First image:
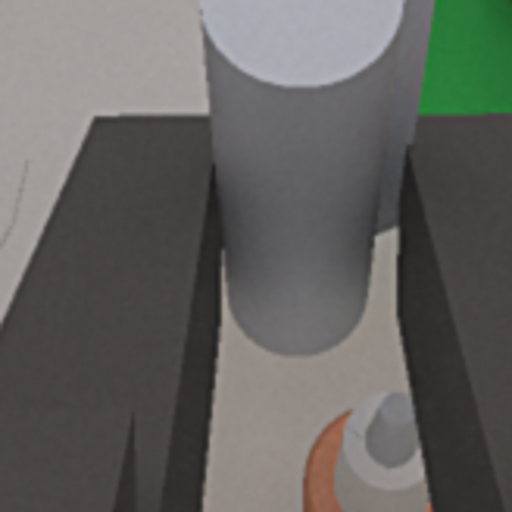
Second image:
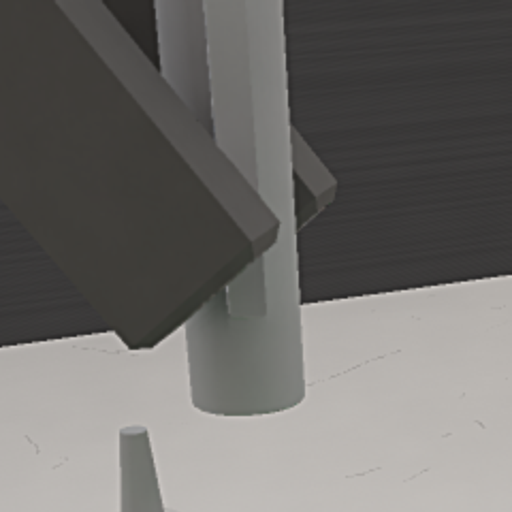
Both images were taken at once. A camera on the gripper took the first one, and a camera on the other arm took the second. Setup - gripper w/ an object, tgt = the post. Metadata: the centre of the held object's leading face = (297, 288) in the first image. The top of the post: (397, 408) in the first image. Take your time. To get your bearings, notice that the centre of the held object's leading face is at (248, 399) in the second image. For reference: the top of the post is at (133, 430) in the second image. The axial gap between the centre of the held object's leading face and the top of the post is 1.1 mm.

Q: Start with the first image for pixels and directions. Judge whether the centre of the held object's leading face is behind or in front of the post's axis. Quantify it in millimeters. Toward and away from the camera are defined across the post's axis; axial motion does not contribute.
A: behind, 9.9 mm
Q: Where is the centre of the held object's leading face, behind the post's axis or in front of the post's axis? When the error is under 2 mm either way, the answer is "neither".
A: behind
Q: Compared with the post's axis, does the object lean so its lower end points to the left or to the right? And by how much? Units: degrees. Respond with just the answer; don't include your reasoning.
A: 0°
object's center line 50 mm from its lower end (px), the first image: (300, 43)
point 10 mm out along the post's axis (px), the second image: (123, 342)
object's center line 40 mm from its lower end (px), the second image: (220, 30)
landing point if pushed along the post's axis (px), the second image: (249, 408)
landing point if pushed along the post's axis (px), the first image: (297, 292)
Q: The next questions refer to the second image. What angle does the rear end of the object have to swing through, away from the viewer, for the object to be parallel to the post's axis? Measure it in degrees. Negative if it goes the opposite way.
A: 0
